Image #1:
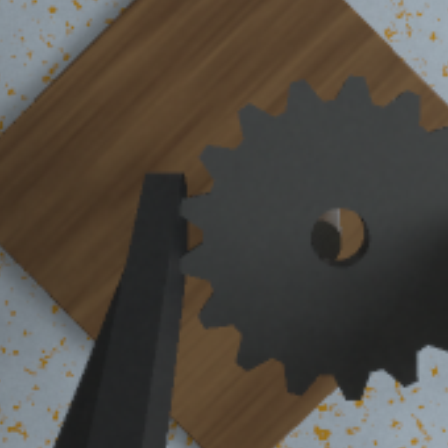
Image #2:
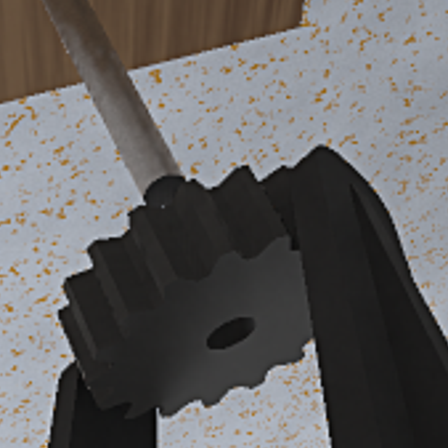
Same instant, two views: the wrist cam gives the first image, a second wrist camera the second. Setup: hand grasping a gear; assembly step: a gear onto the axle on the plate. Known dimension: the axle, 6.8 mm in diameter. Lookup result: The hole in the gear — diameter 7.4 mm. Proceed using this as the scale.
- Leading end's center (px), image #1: (336, 232)
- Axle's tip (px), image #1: (318, 243)
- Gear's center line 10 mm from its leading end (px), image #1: (339, 237)
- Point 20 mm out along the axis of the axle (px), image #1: (317, 263)
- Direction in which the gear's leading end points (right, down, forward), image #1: [0.00, 0.00, 1.00]
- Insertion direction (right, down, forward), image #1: [0.03, -0.06, 1.00]
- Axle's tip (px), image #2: (165, 191)
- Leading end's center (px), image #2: (196, 265)
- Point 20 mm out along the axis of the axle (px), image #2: (222, 298)
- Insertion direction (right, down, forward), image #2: [-0.38, -0.73, 0.57]
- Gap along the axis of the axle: 11.1 mm
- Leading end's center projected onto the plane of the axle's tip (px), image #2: (166, 208)
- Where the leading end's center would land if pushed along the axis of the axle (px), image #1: (336, 223)
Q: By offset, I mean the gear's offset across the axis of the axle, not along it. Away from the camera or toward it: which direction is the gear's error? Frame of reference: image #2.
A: Away from the camera.
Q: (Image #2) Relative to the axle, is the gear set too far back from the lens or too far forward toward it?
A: Too far back from the lens, 3.7 mm.
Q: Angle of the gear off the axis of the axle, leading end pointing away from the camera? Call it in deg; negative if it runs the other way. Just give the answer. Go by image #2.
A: -4
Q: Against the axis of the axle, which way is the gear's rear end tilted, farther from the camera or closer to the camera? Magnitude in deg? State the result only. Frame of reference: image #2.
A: Farther, 4°
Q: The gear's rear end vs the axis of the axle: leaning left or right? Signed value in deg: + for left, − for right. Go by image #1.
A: -2
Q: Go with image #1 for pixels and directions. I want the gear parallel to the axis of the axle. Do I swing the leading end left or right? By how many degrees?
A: Right, 2°
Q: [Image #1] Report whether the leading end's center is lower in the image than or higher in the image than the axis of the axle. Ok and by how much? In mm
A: Higher, 2.9 mm
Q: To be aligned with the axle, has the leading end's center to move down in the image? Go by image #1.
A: Yes
